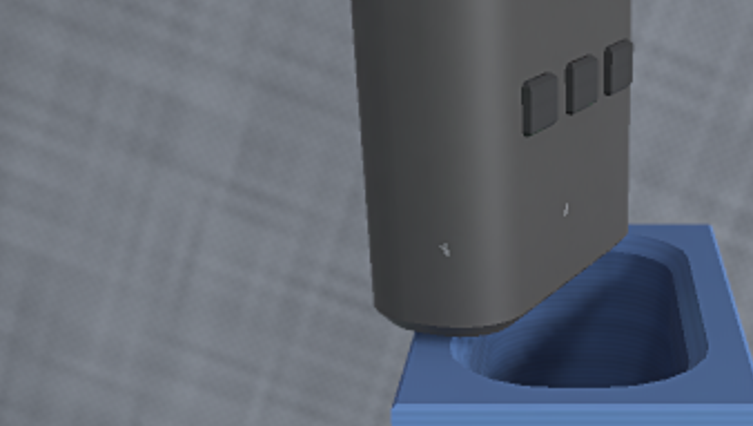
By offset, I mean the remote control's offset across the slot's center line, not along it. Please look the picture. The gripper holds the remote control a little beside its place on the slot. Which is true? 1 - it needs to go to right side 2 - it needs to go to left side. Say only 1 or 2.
1
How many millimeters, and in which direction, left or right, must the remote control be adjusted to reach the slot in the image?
6.0 mm, right
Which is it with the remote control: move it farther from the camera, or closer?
Move it closer to the camera, 2.9 mm.
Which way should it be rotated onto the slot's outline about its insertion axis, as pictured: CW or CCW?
CCW
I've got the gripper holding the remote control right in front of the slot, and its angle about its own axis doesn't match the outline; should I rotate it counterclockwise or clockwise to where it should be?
Rotate it 23° counterclockwise.
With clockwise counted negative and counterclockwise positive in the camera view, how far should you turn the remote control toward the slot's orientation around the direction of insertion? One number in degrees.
+23°
